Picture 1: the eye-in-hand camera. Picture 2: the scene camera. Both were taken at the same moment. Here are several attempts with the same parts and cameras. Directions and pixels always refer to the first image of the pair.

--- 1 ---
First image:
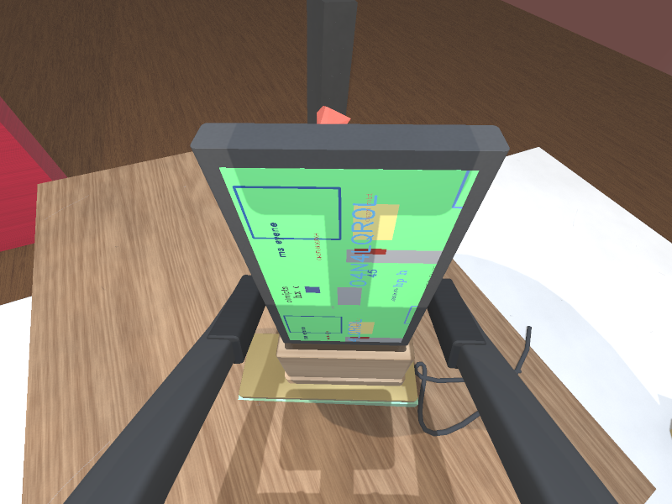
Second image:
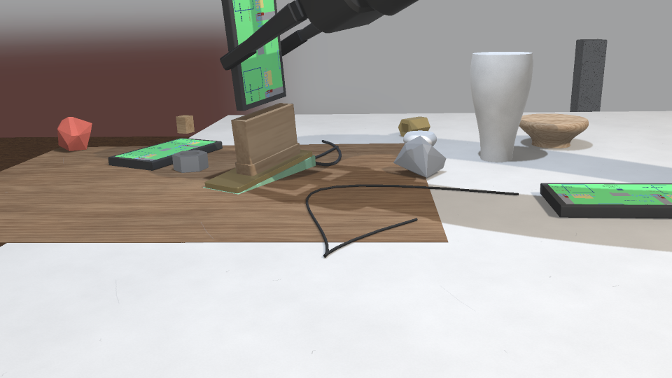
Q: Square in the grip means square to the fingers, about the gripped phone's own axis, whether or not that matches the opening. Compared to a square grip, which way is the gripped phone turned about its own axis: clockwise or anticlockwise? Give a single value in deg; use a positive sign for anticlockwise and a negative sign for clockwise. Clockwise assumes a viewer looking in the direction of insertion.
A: 0.0

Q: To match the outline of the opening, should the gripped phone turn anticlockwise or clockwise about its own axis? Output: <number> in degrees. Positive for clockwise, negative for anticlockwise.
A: 0.0

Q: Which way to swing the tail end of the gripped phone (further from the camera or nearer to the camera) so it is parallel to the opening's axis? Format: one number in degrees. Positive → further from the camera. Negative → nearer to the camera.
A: 0.0

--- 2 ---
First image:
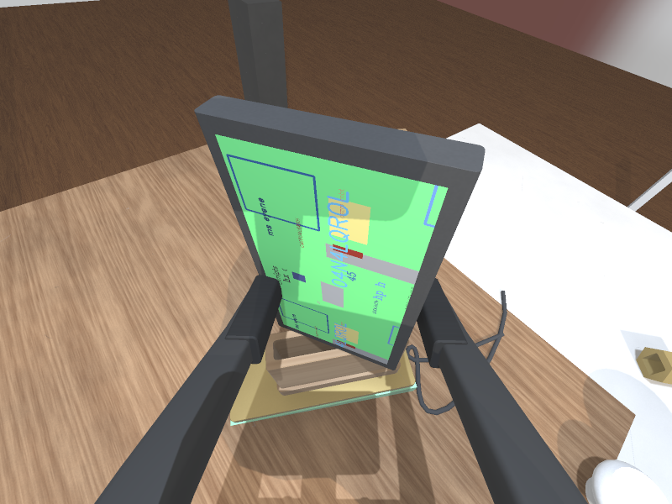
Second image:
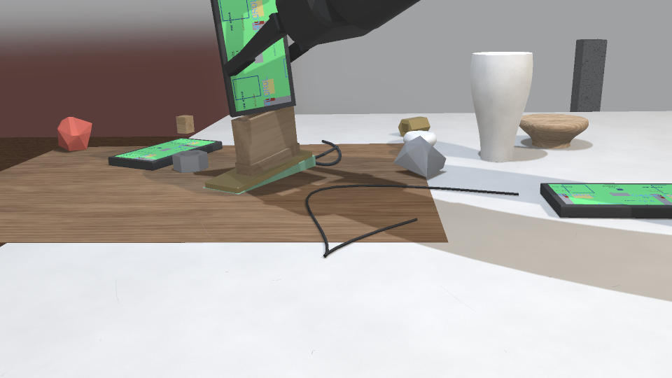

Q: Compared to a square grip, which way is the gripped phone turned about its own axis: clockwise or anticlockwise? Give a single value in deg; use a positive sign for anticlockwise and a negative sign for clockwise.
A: -20.3

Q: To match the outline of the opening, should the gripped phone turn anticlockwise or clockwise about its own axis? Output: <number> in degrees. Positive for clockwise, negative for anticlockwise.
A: -32.1

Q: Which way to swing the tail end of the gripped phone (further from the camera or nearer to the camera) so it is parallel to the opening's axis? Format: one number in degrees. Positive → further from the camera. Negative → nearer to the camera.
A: -2.5
